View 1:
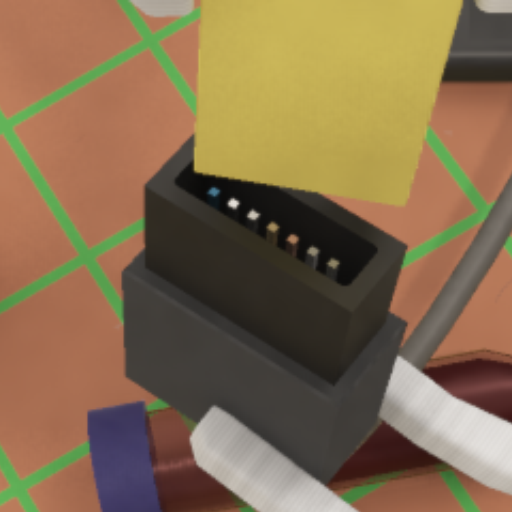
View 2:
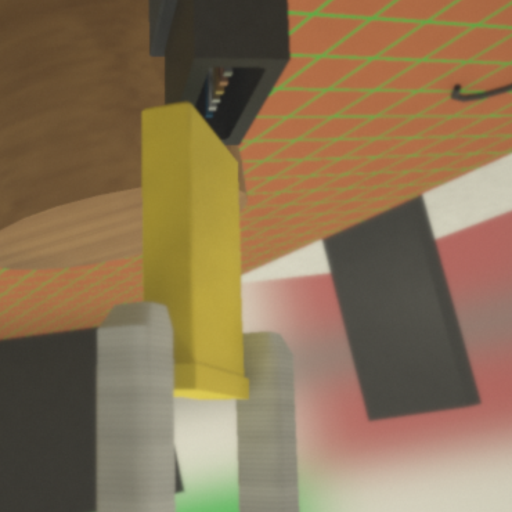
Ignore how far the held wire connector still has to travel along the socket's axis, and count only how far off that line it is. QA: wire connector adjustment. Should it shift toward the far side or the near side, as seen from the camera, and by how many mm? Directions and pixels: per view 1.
Near side, 2.1 mm

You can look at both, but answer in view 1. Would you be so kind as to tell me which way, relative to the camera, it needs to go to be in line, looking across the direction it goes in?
Toward the camera

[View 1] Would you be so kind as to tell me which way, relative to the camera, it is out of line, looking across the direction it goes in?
Away from the camera

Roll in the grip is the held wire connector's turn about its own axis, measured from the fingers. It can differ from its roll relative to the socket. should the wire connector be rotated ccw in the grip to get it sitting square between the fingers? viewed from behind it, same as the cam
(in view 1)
yes

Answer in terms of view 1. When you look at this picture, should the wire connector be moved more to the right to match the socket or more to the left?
left

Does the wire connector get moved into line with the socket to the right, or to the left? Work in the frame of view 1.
left

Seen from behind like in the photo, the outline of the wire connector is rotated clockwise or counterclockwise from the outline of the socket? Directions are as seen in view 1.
counterclockwise

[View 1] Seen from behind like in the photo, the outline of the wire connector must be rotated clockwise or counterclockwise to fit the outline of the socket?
clockwise
